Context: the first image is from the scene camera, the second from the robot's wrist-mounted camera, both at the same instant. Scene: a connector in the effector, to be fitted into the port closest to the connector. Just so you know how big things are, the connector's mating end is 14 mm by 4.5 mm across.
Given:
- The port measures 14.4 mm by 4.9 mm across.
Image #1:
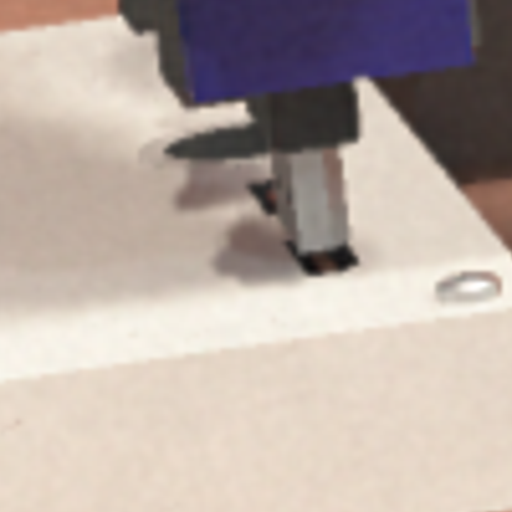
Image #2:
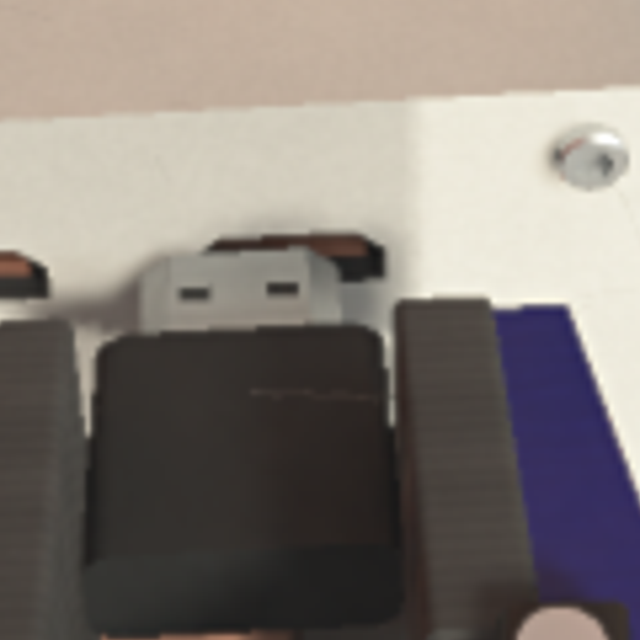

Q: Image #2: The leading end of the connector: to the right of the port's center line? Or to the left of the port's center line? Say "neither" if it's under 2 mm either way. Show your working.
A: Tip at (240, 273), port at (288, 260)
Gap along the axis ≈ 1.0 mm
Pushed straight in, it lands at (240, 263)
Its miss has a component of 48.4 px to the left
Scale that way ≈ 13.78 px/mm
Offset = 48.4 / 13.78 = 3.5 mm
Answer: left

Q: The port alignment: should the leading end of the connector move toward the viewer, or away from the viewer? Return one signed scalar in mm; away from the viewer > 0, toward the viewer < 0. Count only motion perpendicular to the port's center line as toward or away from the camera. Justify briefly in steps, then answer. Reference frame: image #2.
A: Image #2: tip at (240, 273), port at (288, 260)
Image #1: tip at (316, 234), port at (323, 255)
Let g be the gap along the axis, d the offset away from image #2's camera, and s the offset to the right in image #2
s ≈ -3.5 mm
In image #2 it looks 0.8 mm out along the axis: 0.68 g + 0.74 d + 0.01 s = 0.8
In image #1 it looks 1.8 mm out along the axis: 0.97 g - 0.02 d - 0.22 s = 1.8
Solving: g = 1.1 mm, d = 0.1 mm
Answer: -0.1

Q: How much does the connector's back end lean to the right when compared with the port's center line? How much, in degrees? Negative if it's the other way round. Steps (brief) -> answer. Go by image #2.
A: Tip at (240, 273)
20 mm back along its center line: (243, 493)
If it were straight, that would be at (243, 493)
The difference has a component of 0.0 px to the right
At about 15.7 px/mm, that's 0.0 / 15.7 = 0.0 mm
Its back end leans asin(0.0 / 20) = 0° that way
Answer: 0
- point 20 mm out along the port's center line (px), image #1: (296, 18)
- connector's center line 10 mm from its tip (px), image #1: (302, 116)
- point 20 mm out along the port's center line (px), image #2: (297, 477)
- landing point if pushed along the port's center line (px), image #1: (317, 246)
